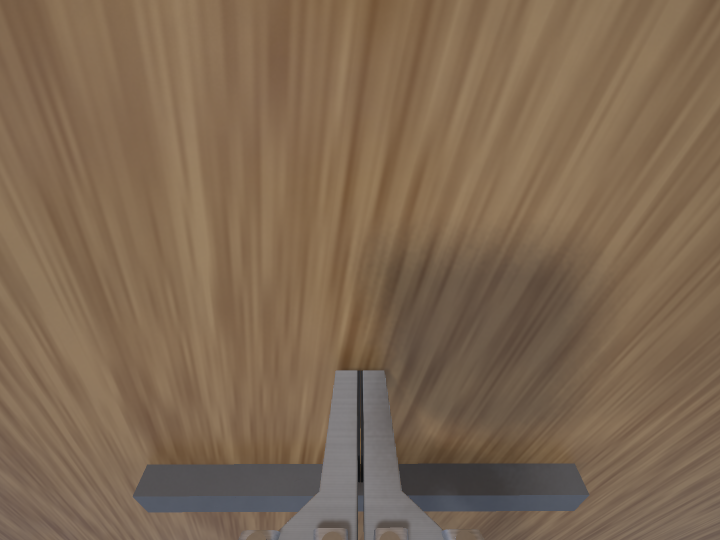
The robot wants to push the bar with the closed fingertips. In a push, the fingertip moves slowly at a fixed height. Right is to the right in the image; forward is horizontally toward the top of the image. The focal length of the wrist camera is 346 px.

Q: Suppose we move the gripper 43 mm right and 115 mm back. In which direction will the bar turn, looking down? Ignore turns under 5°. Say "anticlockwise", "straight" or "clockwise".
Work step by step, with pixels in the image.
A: The push goes from (360, 385) to (443, 519).
In the image, it goes mostly down.
The center of mass is at (361, 487).
The push's line passes right of the center of mass.
Pushing down, right of the center of mass, turns it clockwise.
Answer: clockwise
